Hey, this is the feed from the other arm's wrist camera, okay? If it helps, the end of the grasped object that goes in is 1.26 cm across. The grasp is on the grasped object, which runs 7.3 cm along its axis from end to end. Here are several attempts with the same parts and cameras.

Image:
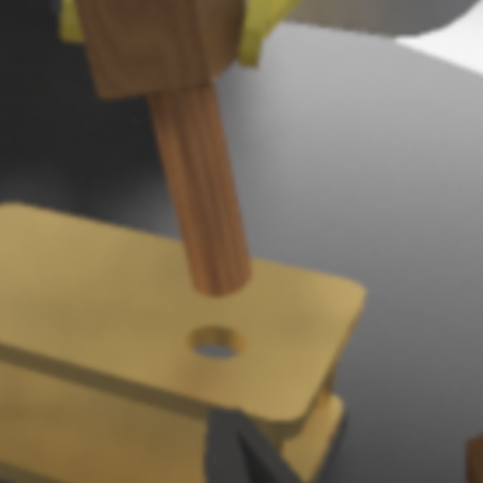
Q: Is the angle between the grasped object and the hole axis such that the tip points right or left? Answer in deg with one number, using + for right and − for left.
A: 17
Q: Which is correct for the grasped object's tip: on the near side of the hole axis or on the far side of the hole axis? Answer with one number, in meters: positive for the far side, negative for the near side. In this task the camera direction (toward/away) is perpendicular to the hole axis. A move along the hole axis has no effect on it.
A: 0.005
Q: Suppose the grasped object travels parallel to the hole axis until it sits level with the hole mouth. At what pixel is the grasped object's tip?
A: x=218, y=329
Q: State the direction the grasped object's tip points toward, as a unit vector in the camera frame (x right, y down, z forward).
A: [0.26, 0.83, 0.50]
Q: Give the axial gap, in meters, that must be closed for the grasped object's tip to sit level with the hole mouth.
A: 0.011 m

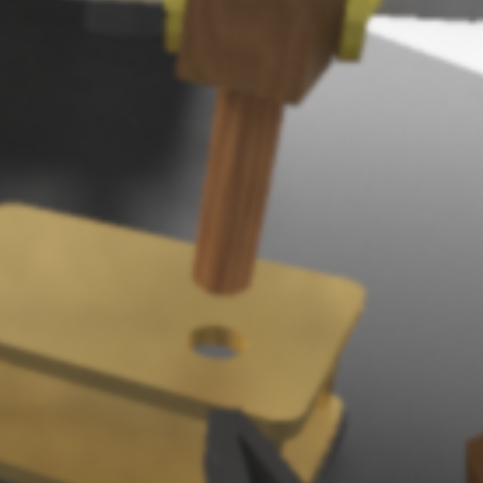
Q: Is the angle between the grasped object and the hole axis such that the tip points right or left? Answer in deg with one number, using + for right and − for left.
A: -3
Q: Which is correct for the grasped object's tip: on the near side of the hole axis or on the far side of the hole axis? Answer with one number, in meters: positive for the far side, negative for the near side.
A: 0.004
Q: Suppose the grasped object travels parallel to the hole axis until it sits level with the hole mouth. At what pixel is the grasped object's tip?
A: x=215, y=330
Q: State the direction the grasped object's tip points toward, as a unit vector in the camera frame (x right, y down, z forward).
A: [-0.05, 0.77, 0.64]
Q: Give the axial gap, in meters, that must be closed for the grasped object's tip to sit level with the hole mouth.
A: 0.012 m

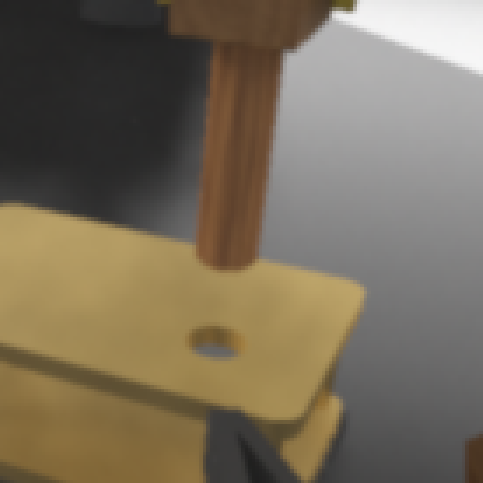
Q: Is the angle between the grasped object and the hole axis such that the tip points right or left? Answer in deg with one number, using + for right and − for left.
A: 0
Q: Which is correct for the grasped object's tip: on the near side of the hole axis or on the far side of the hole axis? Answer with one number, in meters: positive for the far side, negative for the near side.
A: 0.000
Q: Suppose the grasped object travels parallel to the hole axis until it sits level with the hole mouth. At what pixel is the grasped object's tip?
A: x=216, y=341
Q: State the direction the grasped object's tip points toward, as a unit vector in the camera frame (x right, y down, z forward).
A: [-0.02, 0.82, 0.57]
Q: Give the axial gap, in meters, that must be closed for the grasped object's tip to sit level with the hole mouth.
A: 0.019 m
